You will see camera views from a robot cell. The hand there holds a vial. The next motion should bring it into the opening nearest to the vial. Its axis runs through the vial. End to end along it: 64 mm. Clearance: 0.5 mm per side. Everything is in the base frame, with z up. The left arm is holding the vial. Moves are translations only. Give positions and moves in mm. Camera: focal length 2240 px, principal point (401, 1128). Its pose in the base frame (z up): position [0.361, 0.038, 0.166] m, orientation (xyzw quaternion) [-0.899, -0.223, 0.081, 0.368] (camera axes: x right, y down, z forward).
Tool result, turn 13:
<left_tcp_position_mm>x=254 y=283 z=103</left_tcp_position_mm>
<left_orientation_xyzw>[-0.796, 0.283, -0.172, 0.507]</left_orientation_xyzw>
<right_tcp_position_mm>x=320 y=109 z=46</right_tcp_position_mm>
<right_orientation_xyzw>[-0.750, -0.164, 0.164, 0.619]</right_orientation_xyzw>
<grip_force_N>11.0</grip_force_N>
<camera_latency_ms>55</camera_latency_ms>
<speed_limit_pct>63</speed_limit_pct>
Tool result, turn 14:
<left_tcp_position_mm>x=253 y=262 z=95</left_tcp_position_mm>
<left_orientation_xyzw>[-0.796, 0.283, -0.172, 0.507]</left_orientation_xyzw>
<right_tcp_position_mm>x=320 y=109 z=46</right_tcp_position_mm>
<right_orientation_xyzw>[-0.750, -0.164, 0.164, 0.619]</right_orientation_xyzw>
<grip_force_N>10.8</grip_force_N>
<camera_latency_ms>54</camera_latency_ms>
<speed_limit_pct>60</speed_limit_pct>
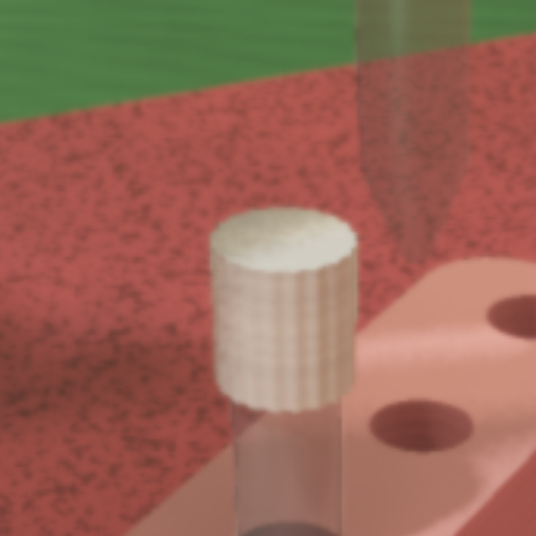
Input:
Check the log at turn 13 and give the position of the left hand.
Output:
x=254 y=283 z=103
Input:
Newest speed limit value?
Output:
60%
